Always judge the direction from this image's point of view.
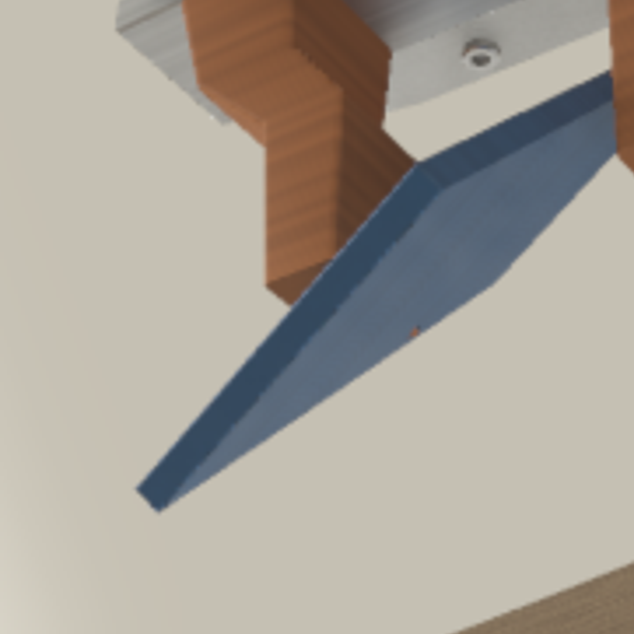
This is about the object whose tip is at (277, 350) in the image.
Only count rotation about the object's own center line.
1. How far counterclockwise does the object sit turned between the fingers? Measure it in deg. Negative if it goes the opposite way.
25
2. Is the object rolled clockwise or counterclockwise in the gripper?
Counterclockwise
